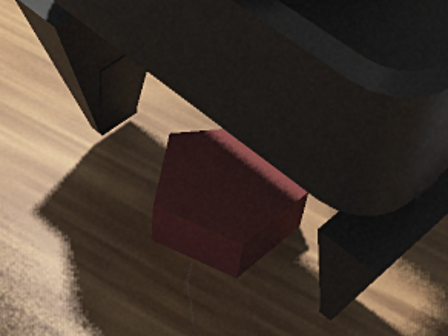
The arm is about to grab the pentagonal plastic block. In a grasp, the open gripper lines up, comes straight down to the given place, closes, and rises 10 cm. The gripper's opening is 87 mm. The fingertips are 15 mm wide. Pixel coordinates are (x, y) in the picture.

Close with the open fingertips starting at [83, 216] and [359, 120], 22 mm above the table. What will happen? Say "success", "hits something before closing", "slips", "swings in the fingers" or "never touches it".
never touches it
